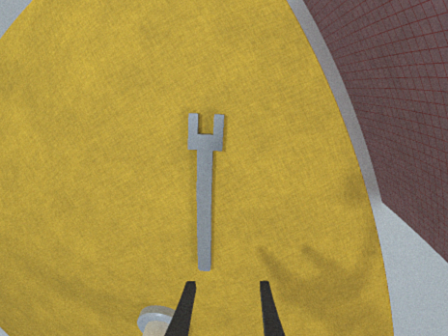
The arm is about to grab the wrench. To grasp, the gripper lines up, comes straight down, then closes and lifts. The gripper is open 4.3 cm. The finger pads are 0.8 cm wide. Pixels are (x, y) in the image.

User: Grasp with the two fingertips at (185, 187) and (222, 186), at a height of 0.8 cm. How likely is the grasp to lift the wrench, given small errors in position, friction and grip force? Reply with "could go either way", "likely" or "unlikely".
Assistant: could go either way
